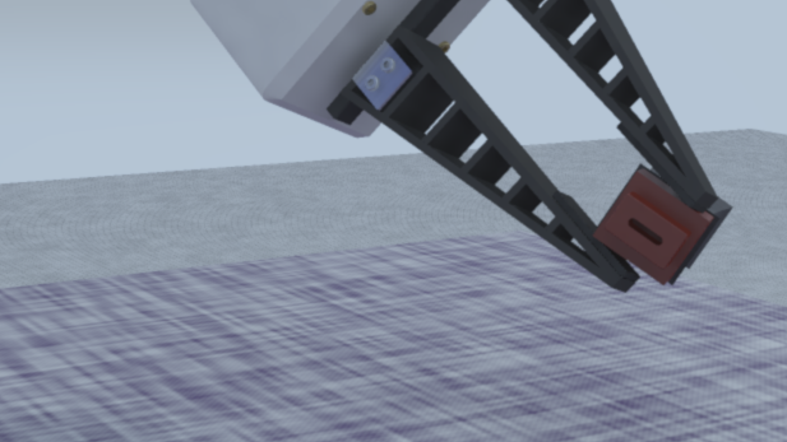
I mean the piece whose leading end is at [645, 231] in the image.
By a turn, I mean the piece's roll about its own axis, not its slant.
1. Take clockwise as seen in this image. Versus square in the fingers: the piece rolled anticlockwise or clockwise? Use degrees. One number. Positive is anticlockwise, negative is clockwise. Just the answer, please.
9
